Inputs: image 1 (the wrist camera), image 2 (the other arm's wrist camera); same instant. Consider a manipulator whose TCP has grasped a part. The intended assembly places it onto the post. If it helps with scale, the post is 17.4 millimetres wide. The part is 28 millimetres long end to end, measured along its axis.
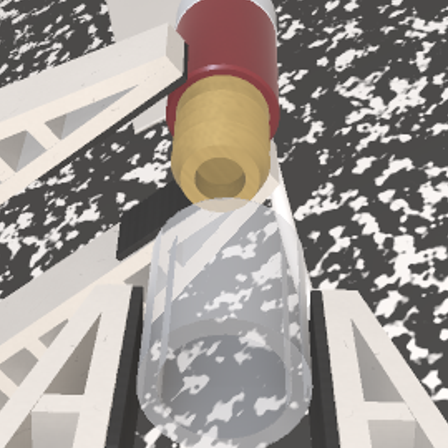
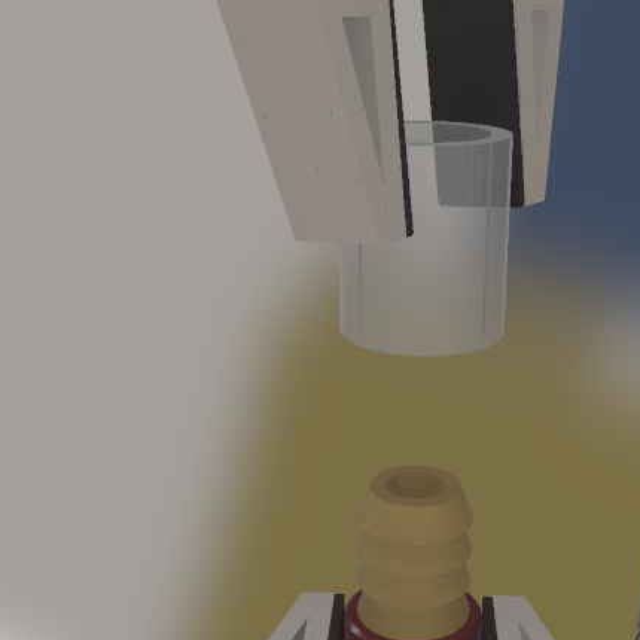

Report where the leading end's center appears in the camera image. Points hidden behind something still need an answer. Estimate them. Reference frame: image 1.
(227,260)

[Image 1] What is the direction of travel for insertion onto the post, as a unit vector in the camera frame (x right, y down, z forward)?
[0.00, -0.44, 0.90]

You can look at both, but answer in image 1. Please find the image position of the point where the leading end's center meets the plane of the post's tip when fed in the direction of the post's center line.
(230,176)

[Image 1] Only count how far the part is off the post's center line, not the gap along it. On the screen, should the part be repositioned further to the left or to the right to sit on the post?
It should be repositioned further to the left.

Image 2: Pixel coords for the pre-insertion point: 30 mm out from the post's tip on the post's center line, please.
(419,289)

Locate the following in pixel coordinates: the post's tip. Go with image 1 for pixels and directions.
(220,179)

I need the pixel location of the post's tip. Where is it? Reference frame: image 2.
(415,485)

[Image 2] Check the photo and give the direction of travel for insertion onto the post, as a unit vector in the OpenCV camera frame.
[-0.02, 0.94, 0.35]

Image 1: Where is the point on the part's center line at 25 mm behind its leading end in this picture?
(224,374)

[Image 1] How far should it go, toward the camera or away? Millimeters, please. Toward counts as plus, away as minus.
-0.7 mm

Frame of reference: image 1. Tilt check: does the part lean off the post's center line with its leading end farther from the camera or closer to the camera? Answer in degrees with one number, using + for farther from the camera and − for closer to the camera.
0

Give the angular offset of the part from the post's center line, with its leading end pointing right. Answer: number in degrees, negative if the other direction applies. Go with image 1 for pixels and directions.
0

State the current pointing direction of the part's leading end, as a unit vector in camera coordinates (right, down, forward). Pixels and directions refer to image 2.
[-0.02, 0.94, 0.35]

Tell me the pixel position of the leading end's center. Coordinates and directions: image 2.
(421,330)

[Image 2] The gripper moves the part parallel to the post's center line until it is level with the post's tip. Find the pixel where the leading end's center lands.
(419,480)

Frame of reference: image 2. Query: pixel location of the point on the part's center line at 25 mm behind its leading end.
(425,152)
